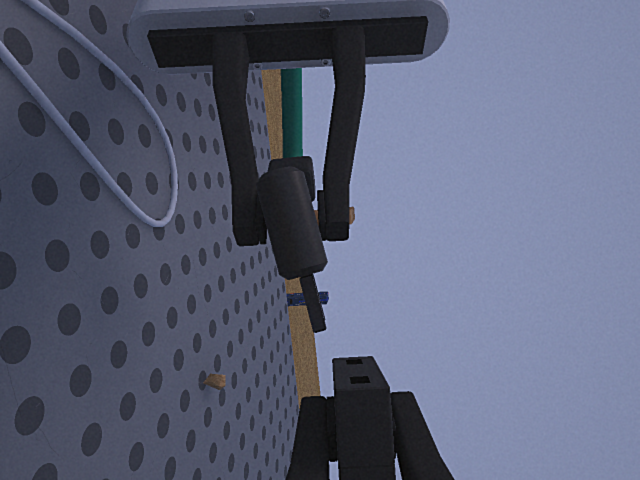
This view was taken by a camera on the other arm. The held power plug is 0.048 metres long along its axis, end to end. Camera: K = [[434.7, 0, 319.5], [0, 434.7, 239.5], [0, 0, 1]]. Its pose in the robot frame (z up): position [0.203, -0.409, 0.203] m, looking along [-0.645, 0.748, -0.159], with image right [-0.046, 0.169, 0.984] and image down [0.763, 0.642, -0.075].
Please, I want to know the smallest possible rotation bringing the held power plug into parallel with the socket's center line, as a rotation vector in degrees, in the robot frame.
[-7, 9, -2]
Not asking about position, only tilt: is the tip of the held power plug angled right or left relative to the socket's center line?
right
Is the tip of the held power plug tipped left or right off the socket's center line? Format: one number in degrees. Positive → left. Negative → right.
-12
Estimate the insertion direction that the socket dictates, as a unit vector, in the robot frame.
[0.80, 0.59, -0.01]
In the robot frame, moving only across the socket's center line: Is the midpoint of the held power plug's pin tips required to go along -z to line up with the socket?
no
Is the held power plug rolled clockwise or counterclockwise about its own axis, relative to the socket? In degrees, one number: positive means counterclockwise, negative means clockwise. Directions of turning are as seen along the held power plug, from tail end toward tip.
1
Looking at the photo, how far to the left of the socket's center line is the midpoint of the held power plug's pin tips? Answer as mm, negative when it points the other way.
10.1
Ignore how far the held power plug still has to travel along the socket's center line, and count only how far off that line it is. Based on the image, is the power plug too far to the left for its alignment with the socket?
Yes
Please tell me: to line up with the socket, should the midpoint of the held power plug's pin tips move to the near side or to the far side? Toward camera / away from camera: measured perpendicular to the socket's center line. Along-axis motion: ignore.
near side
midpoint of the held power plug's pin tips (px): [320, 325]
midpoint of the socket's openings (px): [356, 370]
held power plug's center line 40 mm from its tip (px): [288, 205]
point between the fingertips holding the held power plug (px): [291, 234]
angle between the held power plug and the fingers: 34°
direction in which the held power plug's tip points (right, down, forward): [0.26, 0.96, -0.06]
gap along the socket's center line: 10.7 mm
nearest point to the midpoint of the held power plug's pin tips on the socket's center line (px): [354, 331]
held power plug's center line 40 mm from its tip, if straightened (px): [313, 202]
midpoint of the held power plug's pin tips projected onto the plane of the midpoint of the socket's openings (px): [321, 359]
